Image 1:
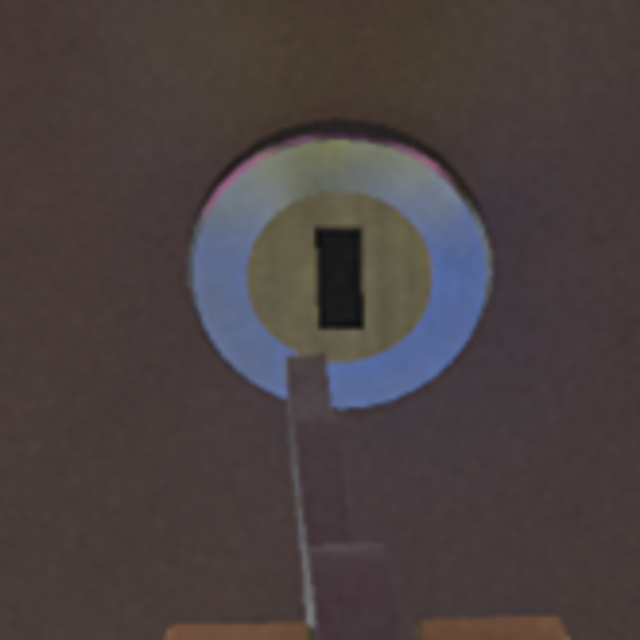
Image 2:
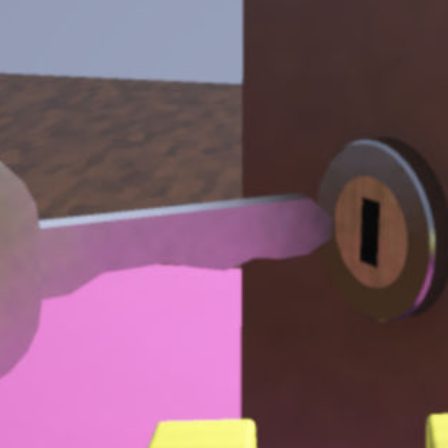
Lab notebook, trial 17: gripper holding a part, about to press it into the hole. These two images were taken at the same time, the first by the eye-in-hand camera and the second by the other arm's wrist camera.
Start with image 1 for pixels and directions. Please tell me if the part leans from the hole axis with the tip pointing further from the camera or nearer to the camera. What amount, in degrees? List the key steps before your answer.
If it were straight, the part would be seen about 27° from end-on
It's seen about 28° from end-on
Its back end leans 28 - 27 = 1° further from the camera, so its tip points nearer to the camera
So: 1 deg nearer
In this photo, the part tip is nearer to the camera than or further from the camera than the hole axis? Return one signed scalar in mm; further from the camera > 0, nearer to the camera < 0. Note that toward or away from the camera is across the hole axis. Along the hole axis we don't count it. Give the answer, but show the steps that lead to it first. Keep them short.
Image 1: tip at x=304, y=369, hole at x=339, y=278
Image 2: tip at x=325, y=225, hole at x=370, y=232
Let g be the gap along the axis, d the offset away from image 1's camera, and s the offset to the right in image 1
s ≈ -2.3 mm
In image 1 it looks 6.0 mm out along the axis: 0.4 g + 0.91 d + 0.02 s = 6.0
In image 2 it looks 4.6 mm out along the axis: 0.78 g - 0.25 d + 0.57 s = 4.6
Solving: g = 8.5 mm, d = 2.9 mm
So: 2.9
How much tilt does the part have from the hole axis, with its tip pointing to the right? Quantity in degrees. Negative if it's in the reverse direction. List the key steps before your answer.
Tip at x=304, y=369
30 mm back along its center line: x=338, y=638
If it were straight, that would be at x=295, y=628
The difference has a component of 43.3 px to the right
At about 19.16 px/mm, that's 43.3 / 19.16 = 2.3 mm
Its back end leans asin(2.3 / 30) = 4° that way, so its tip points to the left
So: -4
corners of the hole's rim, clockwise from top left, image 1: x=314, y=227, x=362, y=225, x=364, y=328, x=317, y=329
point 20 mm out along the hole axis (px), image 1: x=340, y=413
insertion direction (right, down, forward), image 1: [-0.03, -0.45, 0.89]
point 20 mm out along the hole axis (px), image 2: x=224, y=261
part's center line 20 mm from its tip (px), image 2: x=158, y=246
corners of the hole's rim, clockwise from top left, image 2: x=362, y=196, x=380, y=202, x=377, y=268, x=359, y=261
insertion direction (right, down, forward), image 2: [0.78, -0.16, 0.61]
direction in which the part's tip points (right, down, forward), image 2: [0.82, -0.12, 0.56]
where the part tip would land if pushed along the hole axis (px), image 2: x=384, y=214
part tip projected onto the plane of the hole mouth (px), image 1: x=306, y=315
